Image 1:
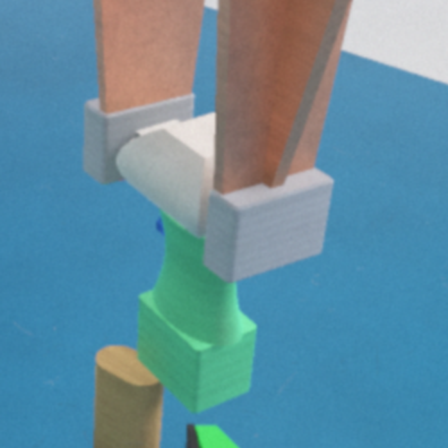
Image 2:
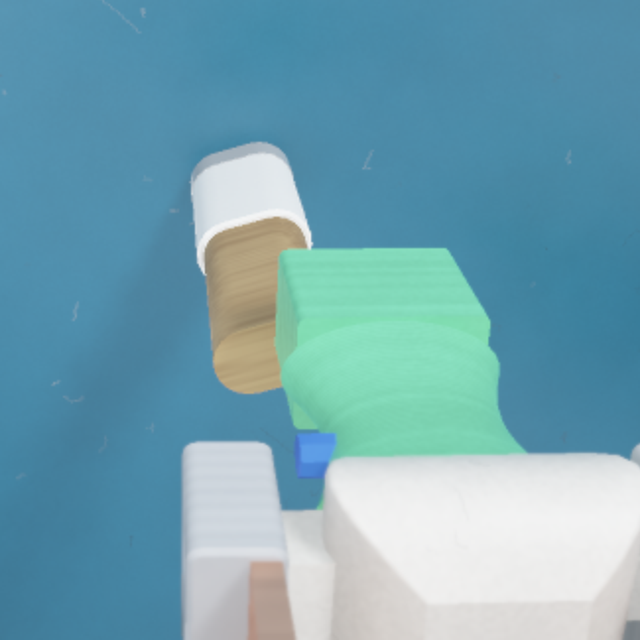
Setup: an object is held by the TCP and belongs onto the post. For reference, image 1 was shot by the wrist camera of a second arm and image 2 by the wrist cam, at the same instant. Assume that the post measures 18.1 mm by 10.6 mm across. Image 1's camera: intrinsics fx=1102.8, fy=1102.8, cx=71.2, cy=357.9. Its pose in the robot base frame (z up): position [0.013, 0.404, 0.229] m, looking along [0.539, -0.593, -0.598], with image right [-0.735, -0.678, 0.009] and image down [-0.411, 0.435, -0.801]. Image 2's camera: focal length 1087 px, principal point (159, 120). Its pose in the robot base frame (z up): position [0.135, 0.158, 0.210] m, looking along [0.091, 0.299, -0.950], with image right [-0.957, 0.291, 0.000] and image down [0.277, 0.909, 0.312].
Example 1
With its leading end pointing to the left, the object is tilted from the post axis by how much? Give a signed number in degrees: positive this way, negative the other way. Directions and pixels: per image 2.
1
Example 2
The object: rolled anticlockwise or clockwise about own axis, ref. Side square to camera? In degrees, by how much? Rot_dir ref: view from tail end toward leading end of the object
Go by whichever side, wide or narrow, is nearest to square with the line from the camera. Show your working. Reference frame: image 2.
Across its leading end, its midline runs from (276, 300) to (444, 298)
Square to the camera, that would run from (281, 328) to (441, 269)
So it's rolled about 22° clockwise
=> 22 degrees clockwise
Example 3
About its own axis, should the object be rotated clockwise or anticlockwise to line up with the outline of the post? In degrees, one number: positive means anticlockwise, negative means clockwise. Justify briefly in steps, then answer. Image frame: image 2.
Across its leading end, its midline runs from (276, 300) to (444, 298)
Matched to the post, that would run from (279, 321) to (443, 276)
So it's rolled about 17° clockwise
=> 17
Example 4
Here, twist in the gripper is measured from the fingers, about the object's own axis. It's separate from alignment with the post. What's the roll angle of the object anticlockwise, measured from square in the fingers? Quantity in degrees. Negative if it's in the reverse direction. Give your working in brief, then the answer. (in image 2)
Across its leading end, its midline runs from (276, 300) to (444, 298)
Square in the fingers, that would run from (276, 300) to (444, 298)
So it's rolled about 0°
=> 0
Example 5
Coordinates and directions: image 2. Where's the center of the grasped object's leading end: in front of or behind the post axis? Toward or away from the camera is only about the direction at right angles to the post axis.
In front
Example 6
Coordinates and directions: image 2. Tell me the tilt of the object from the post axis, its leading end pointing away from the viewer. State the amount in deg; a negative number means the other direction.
-3
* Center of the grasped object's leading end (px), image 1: (192, 374)
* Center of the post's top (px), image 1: (129, 365)
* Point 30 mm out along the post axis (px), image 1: (135, 256)
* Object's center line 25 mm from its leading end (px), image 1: (198, 286)
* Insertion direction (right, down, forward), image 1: [-0.01, 0.80, 0.60]
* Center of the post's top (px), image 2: (275, 355)
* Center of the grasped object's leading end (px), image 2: (360, 299)
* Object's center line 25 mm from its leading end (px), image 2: (402, 405)
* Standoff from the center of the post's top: 1.3 mm
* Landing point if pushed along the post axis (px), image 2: (359, 295)
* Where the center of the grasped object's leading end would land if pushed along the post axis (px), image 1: (191, 378)
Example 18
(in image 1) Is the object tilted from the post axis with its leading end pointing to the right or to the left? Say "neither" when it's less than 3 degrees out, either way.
neither
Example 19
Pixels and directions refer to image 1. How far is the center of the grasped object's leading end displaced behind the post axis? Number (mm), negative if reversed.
-3.5
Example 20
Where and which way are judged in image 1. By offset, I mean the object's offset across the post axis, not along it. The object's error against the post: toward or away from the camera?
Toward
